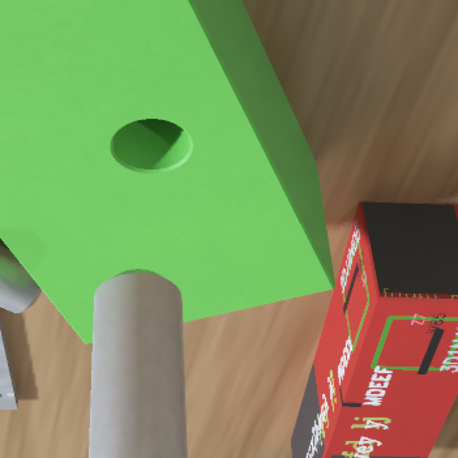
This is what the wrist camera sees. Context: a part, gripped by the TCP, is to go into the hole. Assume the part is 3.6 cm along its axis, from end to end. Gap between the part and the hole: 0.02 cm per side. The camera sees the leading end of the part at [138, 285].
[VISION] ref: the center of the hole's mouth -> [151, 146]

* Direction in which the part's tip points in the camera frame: [0.00, -0.66, 0.76]
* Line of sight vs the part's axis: 56°
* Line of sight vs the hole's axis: 49°
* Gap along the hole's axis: 22 mm
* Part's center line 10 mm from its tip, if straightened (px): [138, 381]
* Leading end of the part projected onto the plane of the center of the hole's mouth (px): [138, 118]

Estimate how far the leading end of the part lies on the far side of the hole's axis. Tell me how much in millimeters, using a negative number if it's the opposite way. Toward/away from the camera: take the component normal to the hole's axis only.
-5

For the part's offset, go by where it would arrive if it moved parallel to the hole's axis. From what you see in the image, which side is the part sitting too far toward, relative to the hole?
The left

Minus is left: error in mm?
-1 mm

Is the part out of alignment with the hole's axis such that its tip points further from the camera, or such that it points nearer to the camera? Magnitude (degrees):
0°
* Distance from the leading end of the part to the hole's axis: 5 mm
